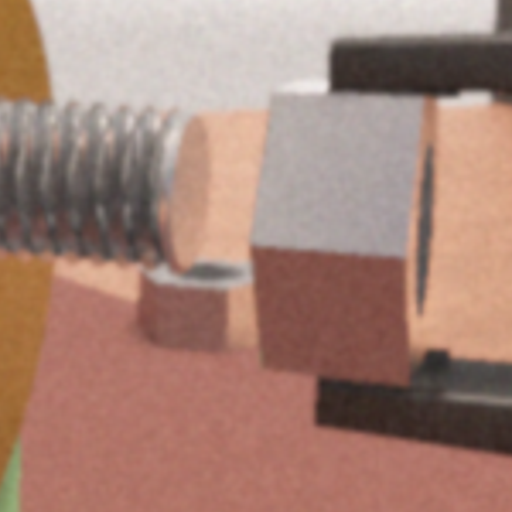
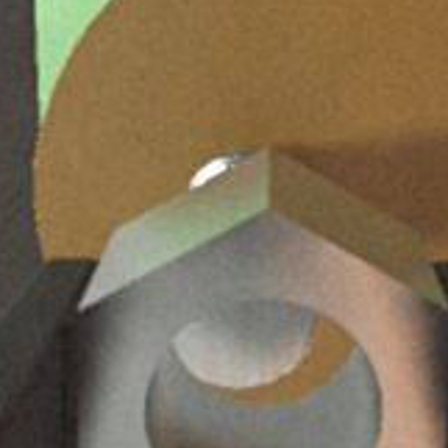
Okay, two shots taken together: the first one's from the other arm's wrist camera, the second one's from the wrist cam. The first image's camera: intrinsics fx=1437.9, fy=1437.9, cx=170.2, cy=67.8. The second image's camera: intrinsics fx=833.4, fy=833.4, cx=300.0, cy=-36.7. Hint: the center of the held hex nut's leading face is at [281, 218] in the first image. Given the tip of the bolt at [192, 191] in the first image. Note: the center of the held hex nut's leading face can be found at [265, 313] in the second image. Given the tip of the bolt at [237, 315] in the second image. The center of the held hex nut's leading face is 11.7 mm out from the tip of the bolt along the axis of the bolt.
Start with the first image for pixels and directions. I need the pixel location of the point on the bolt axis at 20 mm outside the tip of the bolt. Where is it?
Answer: [332, 202]

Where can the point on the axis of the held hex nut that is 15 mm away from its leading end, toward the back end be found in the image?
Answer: [386, 226]

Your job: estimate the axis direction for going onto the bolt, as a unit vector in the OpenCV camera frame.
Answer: [-0.96, -0.05, 0.27]

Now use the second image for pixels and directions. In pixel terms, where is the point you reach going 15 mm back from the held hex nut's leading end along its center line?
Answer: [264, 382]

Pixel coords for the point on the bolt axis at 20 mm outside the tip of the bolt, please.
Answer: [231, 401]

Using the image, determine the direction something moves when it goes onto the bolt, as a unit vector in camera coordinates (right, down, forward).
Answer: [-0.03, -0.09, 1.00]

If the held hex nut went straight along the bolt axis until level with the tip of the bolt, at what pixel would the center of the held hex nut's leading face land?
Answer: [266, 271]

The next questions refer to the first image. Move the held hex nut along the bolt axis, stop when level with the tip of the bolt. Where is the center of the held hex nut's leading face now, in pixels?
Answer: [202, 212]

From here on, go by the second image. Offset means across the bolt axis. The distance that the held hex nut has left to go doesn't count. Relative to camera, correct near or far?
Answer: Far

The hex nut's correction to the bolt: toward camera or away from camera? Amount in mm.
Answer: Away from camera, 6.8 mm.

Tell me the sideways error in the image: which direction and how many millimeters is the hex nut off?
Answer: Right, 3.7 mm

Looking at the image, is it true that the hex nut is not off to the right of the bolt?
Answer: No

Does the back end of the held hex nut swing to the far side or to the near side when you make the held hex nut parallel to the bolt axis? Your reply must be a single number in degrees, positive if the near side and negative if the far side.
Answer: 0

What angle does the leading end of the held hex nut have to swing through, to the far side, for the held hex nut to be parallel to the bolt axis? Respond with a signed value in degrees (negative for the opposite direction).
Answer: 0
